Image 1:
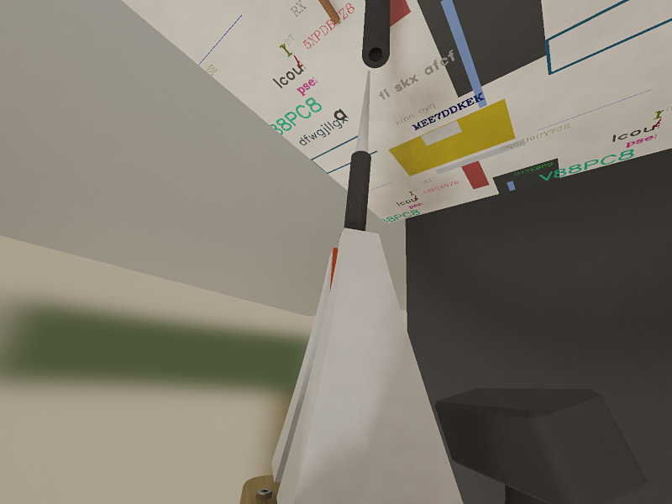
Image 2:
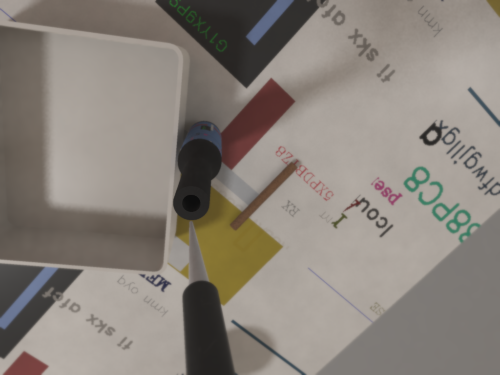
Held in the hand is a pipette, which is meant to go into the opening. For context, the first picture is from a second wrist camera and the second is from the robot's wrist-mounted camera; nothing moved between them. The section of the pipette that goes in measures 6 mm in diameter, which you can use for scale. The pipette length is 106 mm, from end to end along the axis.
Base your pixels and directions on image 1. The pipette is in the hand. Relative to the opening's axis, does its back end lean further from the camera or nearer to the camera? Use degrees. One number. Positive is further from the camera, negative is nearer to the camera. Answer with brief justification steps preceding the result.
If it were straight, the pipette would be seen about 35° from end-on
It's seen about 42° from end-on
Its back end leans 42 - 35 = 7° further from the camera, so its tip points nearer to the camera
Answer: 7
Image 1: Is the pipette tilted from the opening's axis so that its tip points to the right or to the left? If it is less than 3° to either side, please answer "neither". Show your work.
Tip at [369, 71]
50 mm back along its center line: [361, 159]
If it were straight, that would be at [364, 151]
The difference has a component of 3.7 px to the left
At about 2.29 px/mm, that's 3.7 / 2.29 = 1.6 mm
Its back end leans asin(1.6 / 50) = 2° that way, so its tip points to the right
Answer: neither
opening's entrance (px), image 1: [375, 54]
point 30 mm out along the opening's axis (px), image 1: [374, 96]
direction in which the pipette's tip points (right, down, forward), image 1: [0.10, -0.96, 0.27]
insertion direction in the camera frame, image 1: [0.08, -0.92, 0.38]
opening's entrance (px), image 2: [191, 203]
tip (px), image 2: [191, 222]
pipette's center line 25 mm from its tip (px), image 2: [195, 253]
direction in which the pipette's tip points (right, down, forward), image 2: [-0.18, -0.30, 0.94]
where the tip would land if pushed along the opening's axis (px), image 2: [193, 210]
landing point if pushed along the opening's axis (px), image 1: [369, 54]
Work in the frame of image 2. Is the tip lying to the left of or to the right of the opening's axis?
right
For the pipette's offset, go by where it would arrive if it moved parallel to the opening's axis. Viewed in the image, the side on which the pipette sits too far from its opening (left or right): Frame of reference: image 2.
Right
